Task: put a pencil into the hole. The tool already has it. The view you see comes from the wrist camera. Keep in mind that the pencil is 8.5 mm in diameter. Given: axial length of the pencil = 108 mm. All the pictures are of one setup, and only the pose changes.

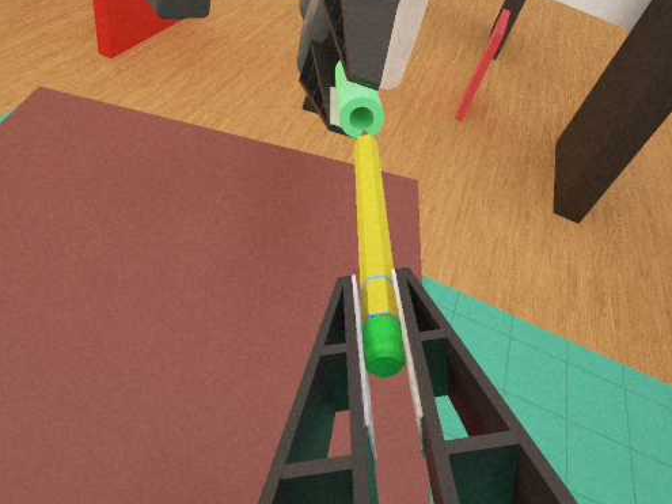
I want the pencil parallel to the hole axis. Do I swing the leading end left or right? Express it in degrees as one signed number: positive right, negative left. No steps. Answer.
-2
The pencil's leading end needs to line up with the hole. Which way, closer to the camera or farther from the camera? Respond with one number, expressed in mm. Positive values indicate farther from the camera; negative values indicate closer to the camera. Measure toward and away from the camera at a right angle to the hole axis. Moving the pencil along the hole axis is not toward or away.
1.4
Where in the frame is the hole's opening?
x=361, y=118
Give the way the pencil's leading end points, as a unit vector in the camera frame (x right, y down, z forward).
[-0.05, -0.56, 0.83]
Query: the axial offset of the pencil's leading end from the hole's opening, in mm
14.8

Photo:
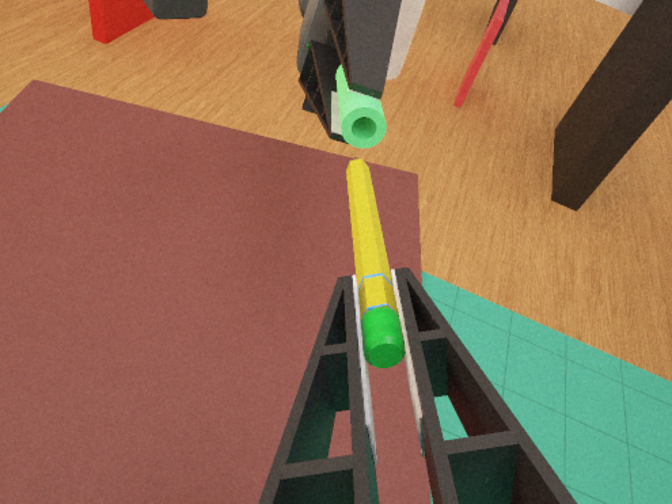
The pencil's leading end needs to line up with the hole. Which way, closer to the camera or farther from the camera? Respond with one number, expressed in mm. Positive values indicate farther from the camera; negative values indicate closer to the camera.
-7.4
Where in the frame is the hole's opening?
x=364, y=128
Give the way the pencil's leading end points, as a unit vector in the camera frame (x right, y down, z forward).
[-0.08, -0.44, 0.89]
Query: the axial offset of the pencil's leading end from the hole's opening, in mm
9.5

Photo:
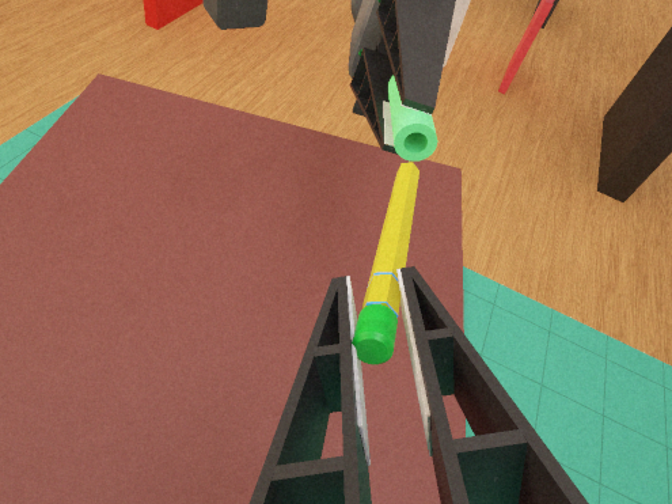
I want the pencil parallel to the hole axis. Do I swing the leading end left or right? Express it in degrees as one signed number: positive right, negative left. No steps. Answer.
-7
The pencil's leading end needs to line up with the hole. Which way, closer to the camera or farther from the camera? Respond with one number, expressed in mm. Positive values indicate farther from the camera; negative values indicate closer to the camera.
1.2
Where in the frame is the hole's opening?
x=415, y=142
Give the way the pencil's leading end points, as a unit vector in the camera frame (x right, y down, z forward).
[0.14, -0.42, 0.90]
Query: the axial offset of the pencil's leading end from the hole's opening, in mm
15.4

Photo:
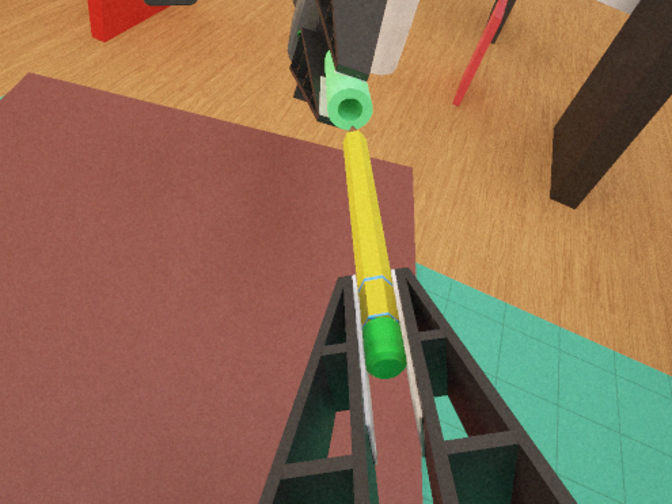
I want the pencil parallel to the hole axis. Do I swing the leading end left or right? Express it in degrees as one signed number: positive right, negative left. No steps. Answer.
0
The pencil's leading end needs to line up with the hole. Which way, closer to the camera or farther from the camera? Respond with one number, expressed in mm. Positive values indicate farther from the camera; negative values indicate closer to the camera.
0.0
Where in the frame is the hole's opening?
x=350, y=109
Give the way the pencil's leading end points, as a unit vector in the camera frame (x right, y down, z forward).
[-0.09, -0.57, 0.81]
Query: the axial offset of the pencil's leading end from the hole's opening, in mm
14.9

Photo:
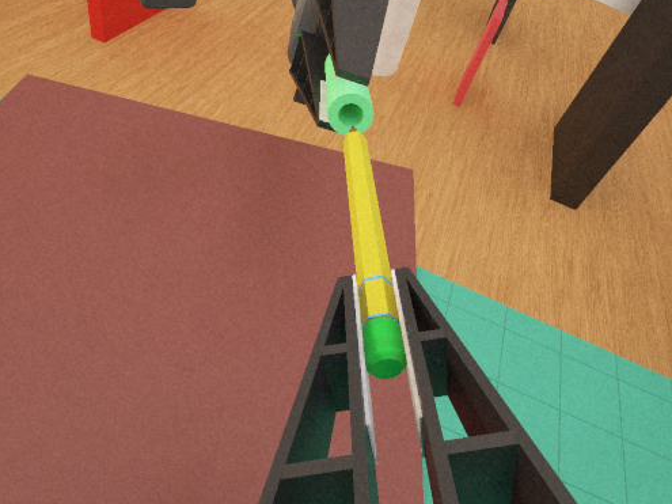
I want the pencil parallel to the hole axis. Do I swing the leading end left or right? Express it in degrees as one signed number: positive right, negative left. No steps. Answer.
0
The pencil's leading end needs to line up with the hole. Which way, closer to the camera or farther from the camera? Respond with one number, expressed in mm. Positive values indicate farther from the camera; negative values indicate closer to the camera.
0.3
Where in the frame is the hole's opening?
x=350, y=115
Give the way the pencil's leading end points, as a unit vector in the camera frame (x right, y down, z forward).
[-0.09, -0.57, 0.81]
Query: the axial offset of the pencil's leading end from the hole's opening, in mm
10.8

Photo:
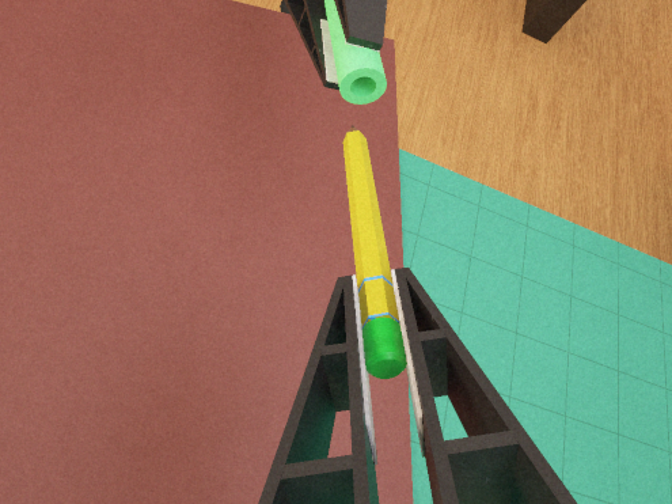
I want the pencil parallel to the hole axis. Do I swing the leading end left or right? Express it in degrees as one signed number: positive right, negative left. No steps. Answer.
-1
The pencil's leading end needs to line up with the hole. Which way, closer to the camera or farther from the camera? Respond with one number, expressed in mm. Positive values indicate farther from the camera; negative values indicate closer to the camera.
-6.2
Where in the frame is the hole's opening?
x=363, y=86
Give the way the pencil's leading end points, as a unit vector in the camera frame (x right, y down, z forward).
[-0.09, -0.57, 0.81]
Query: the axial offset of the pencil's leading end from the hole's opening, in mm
13.2

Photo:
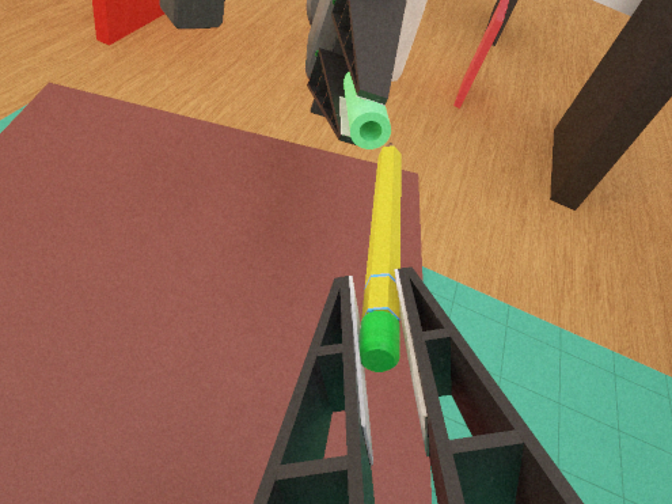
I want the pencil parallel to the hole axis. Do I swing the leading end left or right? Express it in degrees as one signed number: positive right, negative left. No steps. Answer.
-7
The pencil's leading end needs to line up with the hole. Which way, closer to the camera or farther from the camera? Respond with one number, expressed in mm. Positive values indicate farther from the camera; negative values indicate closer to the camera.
6.9
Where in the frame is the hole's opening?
x=370, y=131
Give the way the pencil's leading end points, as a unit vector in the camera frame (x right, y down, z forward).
[0.06, -0.50, 0.86]
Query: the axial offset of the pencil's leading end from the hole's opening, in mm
26.8
